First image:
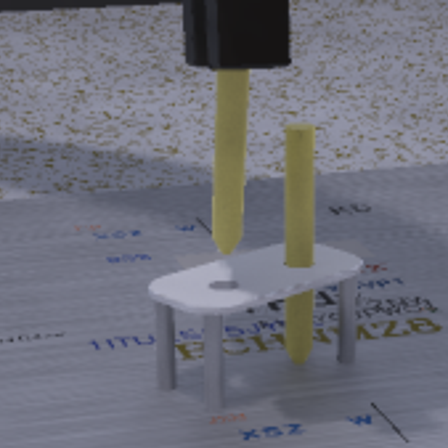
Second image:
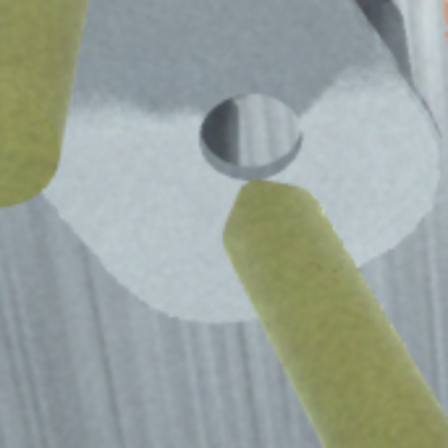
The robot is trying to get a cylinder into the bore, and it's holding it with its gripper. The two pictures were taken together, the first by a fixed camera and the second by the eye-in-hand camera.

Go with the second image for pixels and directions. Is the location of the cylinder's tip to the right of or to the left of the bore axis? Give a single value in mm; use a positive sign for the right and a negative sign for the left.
0
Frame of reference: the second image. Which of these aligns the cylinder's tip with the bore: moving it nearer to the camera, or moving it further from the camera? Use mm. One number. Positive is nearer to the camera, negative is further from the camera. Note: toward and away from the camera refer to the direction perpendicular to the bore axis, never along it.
-1
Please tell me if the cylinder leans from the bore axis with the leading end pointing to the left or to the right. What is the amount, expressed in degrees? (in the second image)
17 degrees left
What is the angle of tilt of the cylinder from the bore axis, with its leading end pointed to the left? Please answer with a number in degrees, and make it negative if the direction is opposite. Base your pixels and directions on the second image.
17
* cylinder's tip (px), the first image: (226, 251)
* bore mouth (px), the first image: (224, 285)
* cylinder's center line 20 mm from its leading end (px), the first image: (229, 179)
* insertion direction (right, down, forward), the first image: [0.00, 0.87, 0.50]
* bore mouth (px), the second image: (250, 137)
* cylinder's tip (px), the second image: (254, 195)
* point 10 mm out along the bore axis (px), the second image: (250, 210)
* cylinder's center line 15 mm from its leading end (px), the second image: (319, 312)
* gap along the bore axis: 9 mm
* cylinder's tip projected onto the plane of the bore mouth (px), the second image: (254, 132)
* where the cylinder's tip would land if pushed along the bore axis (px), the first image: (226, 285)
